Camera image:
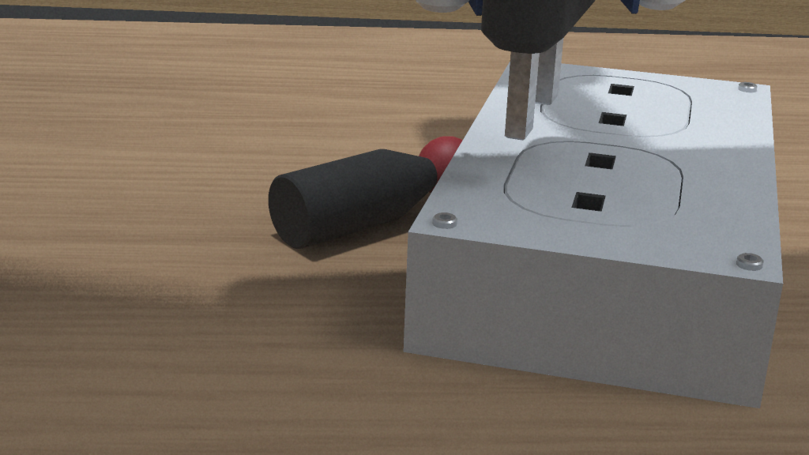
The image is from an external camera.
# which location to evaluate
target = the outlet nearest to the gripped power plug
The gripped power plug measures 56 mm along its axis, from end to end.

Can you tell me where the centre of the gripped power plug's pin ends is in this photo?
(532, 116)
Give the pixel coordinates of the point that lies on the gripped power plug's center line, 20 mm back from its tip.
(540, 18)
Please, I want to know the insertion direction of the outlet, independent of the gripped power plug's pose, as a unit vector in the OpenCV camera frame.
[-0.04, 0.91, 0.42]
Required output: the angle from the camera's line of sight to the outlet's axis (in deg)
68 degrees
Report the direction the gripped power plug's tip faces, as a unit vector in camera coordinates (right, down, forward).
[-0.04, 0.91, 0.42]
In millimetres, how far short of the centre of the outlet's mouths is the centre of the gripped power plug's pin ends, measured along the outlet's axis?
11 mm
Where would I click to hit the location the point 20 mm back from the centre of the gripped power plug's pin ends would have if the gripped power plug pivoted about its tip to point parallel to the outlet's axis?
(540, 18)
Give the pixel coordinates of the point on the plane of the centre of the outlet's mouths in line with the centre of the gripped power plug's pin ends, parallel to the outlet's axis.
(528, 167)
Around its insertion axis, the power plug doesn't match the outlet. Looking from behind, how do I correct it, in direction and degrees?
Counter-clockwise by 5°
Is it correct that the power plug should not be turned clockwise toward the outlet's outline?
Yes
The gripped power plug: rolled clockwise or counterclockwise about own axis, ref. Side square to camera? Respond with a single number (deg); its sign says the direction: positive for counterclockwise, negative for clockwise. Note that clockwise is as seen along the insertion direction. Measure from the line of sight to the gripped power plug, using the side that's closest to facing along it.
-12
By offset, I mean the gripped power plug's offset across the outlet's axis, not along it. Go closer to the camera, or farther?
Closer.
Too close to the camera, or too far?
Too far.
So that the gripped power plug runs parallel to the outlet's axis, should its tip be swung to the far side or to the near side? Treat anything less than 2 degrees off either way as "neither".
neither
